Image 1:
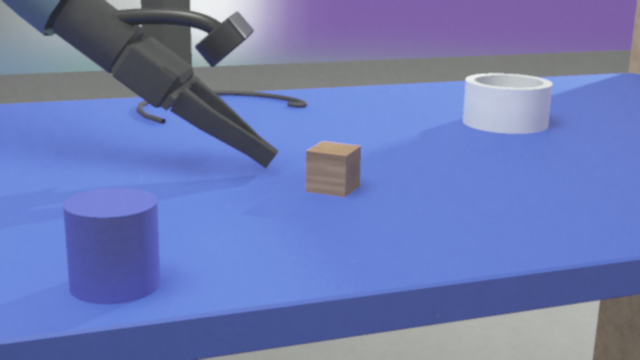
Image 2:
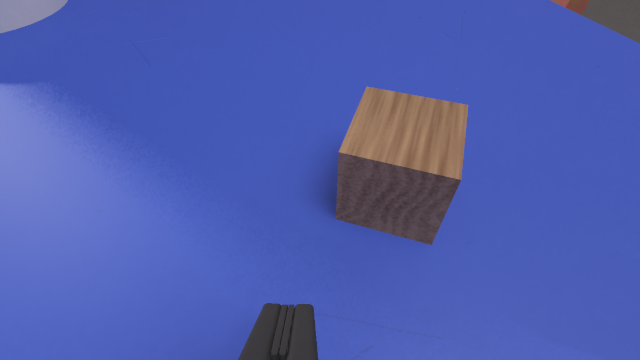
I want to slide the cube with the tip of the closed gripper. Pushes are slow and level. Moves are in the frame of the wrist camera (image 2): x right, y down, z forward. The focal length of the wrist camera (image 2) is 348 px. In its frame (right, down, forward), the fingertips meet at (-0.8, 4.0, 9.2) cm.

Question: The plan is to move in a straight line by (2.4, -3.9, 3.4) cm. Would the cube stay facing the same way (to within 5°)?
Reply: No.

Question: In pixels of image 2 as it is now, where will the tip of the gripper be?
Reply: (362, 182)
